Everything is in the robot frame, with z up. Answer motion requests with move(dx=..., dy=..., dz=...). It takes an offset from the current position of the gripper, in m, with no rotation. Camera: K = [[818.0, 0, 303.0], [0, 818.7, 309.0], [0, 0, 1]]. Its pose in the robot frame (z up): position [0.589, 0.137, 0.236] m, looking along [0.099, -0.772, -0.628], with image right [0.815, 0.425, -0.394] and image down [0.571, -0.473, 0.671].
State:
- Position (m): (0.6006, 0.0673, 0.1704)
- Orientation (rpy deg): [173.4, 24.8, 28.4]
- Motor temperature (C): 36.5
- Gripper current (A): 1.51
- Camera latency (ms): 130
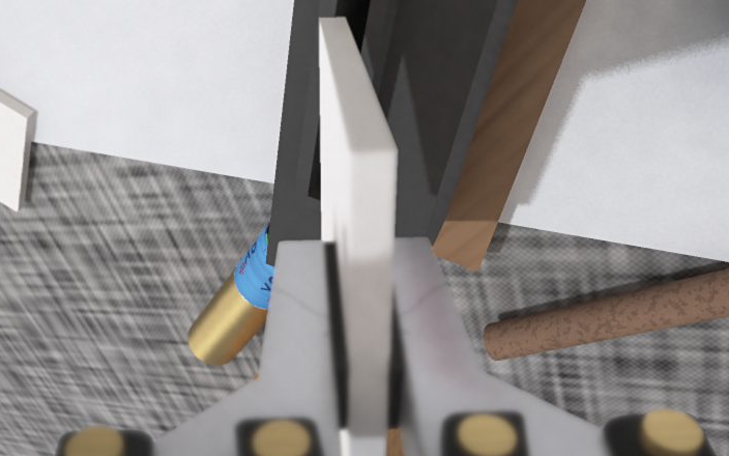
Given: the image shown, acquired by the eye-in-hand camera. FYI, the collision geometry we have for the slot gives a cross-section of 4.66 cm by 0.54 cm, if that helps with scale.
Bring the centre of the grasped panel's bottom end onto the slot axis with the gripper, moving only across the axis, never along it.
move(dx=-0.0051, dy=0.0006, dz=0.0000)
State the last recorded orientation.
[173.4, 24.8, 28.4]
